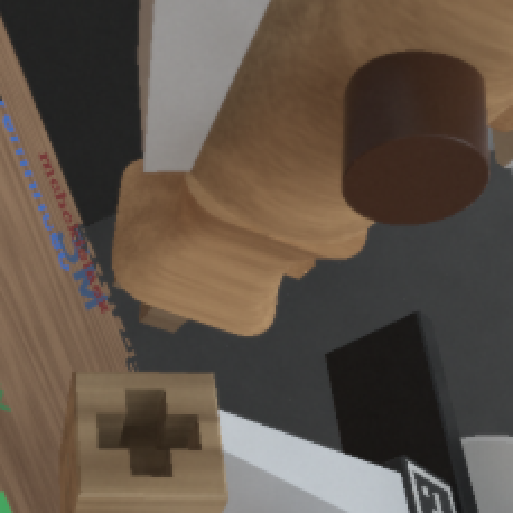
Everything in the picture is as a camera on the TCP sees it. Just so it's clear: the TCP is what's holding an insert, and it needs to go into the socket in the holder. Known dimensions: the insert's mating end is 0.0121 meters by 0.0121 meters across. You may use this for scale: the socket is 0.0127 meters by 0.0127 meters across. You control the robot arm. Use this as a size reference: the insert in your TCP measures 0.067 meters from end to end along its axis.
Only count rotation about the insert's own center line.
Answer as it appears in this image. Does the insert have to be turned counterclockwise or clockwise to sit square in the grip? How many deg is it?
11 degrees counterclockwise
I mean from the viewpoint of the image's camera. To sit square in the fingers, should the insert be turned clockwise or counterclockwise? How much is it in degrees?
11 degrees counterclockwise
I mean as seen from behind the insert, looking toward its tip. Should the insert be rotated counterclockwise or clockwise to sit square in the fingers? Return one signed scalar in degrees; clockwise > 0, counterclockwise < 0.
-11
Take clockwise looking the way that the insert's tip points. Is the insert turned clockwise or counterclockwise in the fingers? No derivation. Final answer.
Clockwise
